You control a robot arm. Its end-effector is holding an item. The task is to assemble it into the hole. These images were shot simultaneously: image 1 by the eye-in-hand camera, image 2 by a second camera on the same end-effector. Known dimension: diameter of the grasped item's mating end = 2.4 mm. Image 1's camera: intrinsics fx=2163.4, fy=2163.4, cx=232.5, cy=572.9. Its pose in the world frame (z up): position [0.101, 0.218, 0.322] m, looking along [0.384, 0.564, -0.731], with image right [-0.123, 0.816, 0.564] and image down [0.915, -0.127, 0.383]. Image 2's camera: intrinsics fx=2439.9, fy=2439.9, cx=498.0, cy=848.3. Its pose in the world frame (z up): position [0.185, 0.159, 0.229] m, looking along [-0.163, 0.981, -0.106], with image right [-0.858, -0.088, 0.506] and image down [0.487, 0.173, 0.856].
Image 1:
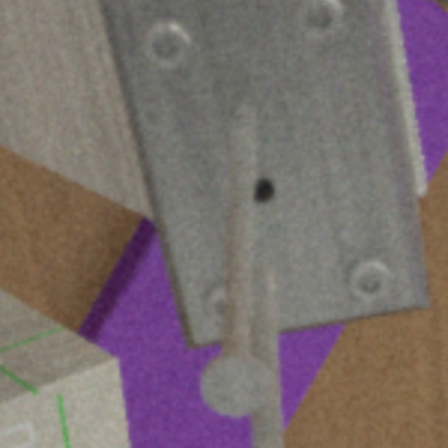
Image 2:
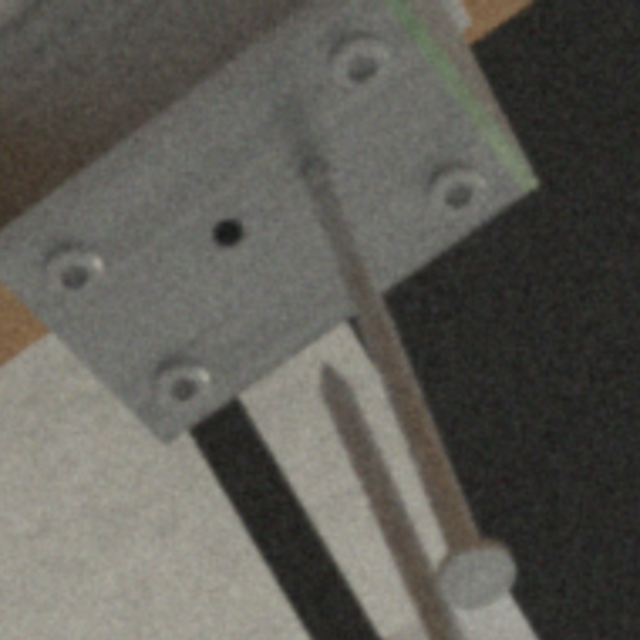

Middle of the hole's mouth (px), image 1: (261, 190)
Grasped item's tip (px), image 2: (323, 362)
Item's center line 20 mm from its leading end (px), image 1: (264, 362)
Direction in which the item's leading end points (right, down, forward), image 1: [-0.01, -0.55, 0.83]
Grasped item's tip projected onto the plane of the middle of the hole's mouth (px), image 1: (261, 156)
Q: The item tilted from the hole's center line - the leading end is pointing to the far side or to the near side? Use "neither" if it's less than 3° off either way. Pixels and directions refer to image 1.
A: neither
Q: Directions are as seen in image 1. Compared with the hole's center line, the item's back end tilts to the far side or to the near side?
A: Near side
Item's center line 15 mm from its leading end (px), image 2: (377, 484)
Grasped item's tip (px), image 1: (259, 256)
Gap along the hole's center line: 21 mm
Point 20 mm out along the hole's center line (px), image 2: (277, 377)
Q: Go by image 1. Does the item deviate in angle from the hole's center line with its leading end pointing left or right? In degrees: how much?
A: Left, 1°
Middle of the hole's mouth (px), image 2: (228, 233)
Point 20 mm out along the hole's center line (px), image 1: (260, 288)
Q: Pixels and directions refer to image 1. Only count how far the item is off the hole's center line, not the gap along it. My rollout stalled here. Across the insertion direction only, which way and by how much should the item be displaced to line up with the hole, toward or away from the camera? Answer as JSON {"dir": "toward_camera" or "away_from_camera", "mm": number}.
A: {"dir": "away_from_camera", "mm": 4}
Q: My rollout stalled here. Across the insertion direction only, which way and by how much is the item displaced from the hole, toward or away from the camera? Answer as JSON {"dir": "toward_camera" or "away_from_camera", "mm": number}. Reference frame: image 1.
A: {"dir": "toward_camera", "mm": 4}
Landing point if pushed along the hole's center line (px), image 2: (268, 213)
